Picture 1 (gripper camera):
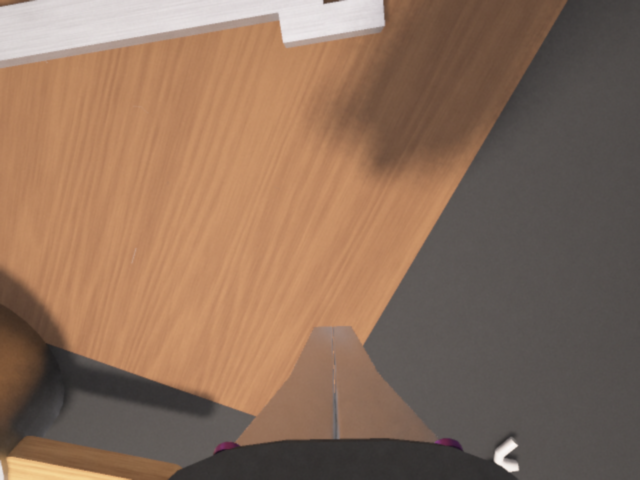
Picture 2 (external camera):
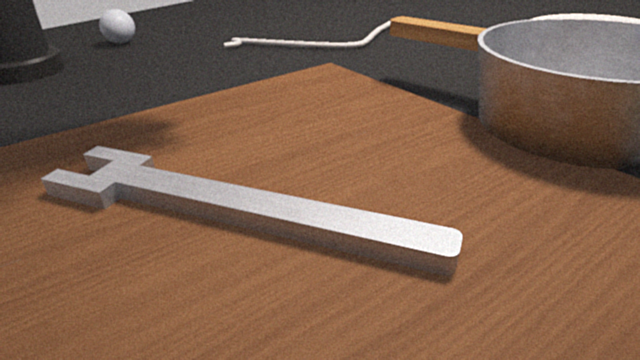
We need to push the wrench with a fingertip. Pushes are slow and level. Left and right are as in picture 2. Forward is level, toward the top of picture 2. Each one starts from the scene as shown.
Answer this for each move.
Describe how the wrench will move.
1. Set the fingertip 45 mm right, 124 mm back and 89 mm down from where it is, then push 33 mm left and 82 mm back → It slides, and turns clockwise by about 30° (seen from above).
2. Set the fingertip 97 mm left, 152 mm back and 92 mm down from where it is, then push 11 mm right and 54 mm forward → It slides, and turns clockwise by about 10° (seen from above).
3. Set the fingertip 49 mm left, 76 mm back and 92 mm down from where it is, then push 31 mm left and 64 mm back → It slides, and turns counterclockwise by about 20° (seen from above).
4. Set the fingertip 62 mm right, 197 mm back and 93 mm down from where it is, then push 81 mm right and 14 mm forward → It slides, and turns counterclockwise by about 10° (seen from above).
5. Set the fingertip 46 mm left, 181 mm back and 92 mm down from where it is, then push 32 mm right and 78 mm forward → It slides, and turns clockwise by about 20° (seen from above).
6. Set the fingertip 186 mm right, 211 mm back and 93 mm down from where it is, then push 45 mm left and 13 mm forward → It slides along with almost no turn.
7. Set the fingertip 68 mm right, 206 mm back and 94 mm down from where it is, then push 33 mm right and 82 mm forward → It slides, and turns counterclockwise by about 30° (seen from above).
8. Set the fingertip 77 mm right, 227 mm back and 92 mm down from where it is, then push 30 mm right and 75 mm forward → It slides, and turns counterclockwise by about 20° (seen from above).
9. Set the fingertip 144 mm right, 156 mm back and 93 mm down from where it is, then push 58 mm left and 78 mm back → It slides, and turns clockwise by about 25° (seen from above).
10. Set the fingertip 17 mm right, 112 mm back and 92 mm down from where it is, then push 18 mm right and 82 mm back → It slides, and turns clockwise by about 10° (seen from above).
